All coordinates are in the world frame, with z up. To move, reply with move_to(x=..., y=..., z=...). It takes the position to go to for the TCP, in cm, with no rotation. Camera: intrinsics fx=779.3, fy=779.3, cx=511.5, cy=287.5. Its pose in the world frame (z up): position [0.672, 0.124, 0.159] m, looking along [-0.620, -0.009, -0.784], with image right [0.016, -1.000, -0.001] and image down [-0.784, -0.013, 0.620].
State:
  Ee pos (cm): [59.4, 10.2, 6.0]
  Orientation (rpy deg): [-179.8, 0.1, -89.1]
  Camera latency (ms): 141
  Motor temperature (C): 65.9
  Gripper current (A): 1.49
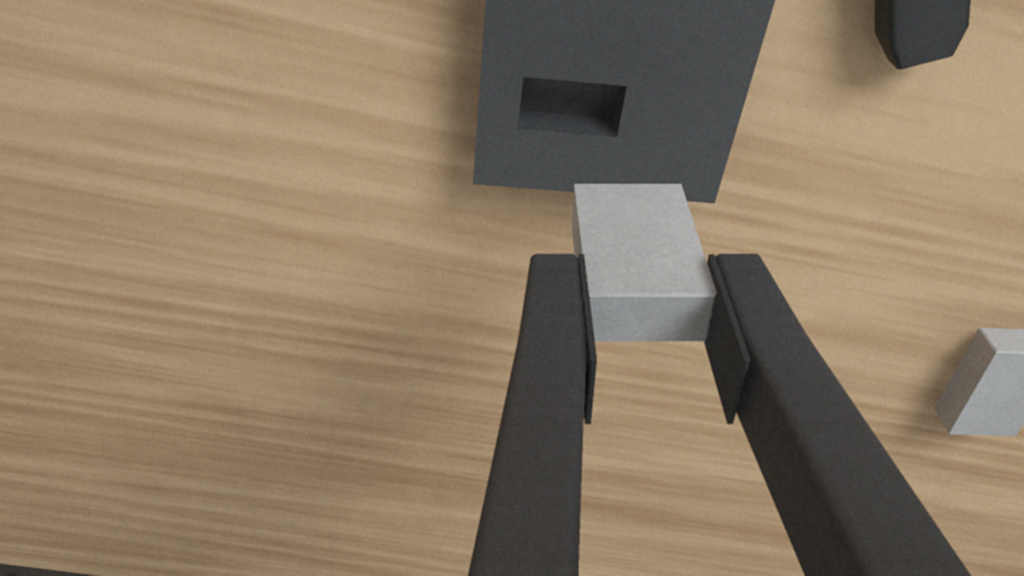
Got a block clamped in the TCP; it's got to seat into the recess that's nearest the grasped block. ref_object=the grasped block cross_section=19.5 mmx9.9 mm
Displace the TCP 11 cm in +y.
move_to(x=59.4, y=21.2, z=6.0)
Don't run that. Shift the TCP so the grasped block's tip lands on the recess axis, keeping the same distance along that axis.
move_to(x=60.2, y=11.1, z=6.0)
